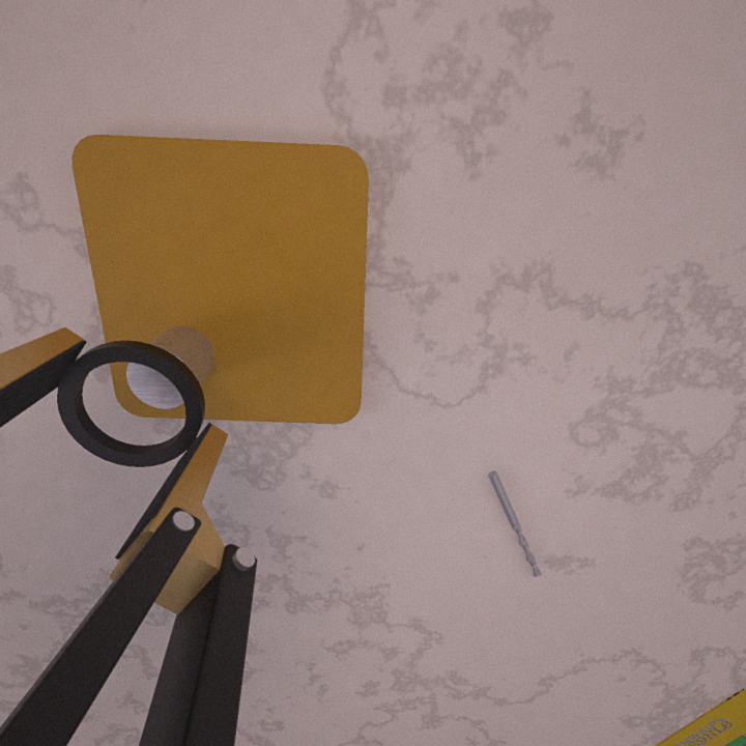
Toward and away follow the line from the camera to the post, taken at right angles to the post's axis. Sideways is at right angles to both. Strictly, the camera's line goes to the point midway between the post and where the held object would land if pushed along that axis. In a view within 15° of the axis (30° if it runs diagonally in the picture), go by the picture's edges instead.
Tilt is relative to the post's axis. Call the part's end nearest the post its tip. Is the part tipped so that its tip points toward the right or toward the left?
Its tip points toward the left.
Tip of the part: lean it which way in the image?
Right
